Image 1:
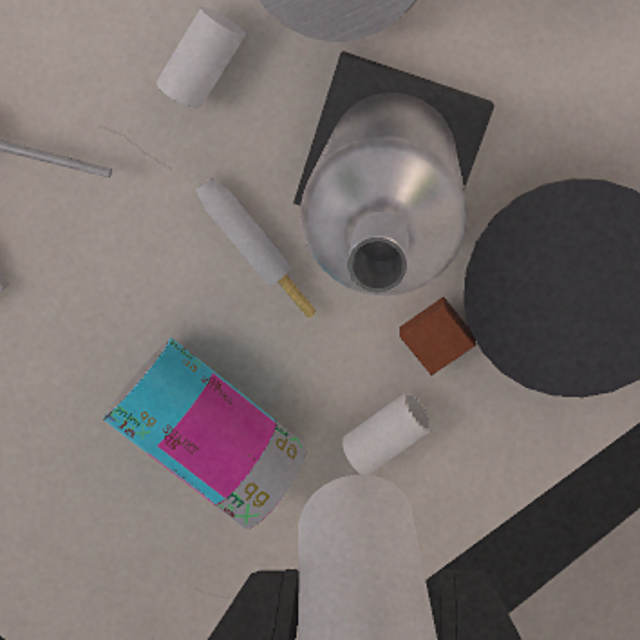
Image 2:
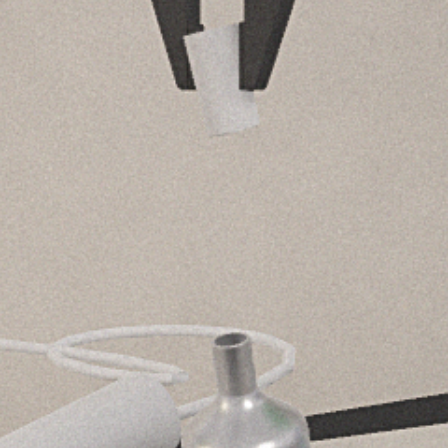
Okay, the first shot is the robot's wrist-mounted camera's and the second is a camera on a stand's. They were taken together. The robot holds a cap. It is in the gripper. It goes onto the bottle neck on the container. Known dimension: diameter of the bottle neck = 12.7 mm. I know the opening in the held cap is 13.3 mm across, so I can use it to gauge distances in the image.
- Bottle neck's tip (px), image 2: [230, 339]
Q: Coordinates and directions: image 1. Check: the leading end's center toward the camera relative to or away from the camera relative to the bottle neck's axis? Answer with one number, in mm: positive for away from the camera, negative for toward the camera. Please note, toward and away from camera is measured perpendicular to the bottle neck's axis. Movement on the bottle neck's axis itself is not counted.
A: 15
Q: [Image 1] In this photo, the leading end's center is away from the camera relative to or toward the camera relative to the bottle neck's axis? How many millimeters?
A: Away, 15 mm
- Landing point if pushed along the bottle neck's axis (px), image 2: [259, 323]
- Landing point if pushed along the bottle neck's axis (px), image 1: [377, 330]
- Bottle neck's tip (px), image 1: [377, 265]
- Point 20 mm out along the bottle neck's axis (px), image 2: [221, 277]
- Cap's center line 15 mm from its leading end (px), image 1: [364, 607]
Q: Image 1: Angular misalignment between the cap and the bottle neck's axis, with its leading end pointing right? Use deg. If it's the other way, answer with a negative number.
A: -8.4
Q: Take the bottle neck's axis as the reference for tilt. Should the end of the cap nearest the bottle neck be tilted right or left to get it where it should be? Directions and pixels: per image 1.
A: right
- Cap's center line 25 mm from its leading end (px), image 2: [213, 41]
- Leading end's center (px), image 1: [355, 522]
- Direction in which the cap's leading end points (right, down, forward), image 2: [0.22, 0.90, 0.36]
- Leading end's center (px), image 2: [233, 130]
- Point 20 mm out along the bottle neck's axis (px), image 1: [372, 305]
